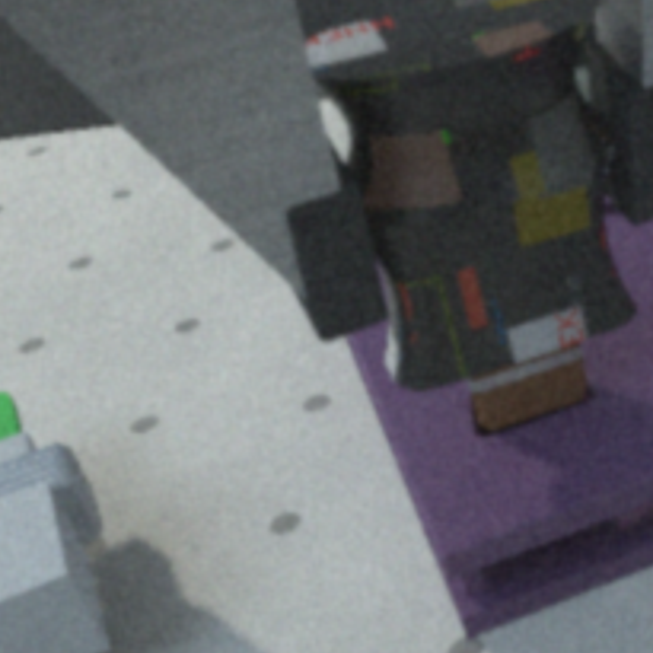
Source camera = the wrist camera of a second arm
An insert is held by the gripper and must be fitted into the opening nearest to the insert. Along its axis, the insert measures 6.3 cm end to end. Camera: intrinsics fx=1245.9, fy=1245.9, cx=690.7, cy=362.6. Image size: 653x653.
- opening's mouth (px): (527, 397)
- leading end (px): (528, 398)
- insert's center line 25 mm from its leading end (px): (499, 268)
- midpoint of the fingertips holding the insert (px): (497, 245)
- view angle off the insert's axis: 53°
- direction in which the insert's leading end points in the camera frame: [0.09, 0.80, 0.59]
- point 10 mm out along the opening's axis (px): (515, 348)
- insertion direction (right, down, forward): [0.10, 0.80, 0.60]
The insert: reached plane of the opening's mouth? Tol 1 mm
yes
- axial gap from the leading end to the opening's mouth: 0.2 mm
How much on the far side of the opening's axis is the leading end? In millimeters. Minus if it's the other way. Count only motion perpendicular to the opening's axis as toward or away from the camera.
-0.6
